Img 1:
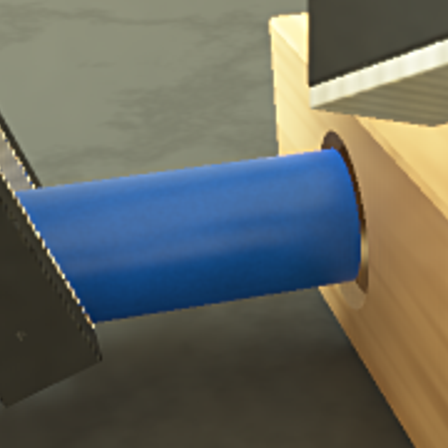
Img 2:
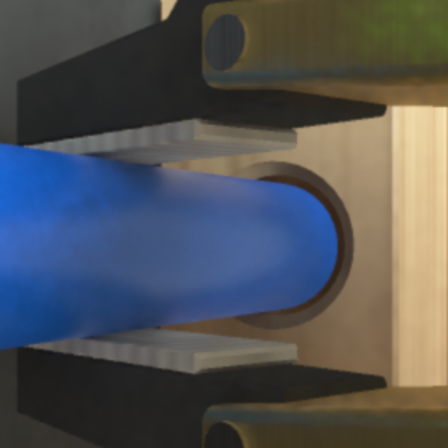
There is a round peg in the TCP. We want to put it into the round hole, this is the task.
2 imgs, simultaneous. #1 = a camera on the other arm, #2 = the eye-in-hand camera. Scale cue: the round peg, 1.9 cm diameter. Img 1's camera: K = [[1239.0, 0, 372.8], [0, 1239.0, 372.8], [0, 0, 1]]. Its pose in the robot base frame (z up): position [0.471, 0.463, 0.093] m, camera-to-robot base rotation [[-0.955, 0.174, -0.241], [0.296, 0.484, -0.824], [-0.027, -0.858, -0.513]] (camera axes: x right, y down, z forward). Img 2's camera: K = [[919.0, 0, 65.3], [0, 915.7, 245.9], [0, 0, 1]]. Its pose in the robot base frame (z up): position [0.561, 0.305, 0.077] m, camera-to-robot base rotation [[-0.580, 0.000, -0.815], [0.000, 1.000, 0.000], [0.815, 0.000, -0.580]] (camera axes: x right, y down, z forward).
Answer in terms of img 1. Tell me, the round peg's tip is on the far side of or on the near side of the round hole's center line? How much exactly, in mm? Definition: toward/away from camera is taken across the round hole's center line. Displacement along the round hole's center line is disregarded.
0.5 mm to the near side
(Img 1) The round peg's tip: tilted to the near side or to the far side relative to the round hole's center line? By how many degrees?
0 degrees
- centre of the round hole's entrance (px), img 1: (342, 221)
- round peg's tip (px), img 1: (341, 215)
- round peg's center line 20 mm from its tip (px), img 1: (203, 236)
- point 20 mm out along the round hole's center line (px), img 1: (204, 241)
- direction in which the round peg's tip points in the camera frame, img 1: [0.95, -0.17, 0.24]
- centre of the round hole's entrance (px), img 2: (270, 245)
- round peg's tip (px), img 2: (275, 246)
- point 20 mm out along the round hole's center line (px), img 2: (210, 245)
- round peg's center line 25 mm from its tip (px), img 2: (199, 246)
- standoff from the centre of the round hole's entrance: 0.2 mm
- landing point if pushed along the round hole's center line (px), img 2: (275, 246)
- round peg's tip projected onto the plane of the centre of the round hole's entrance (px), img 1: (342, 215)
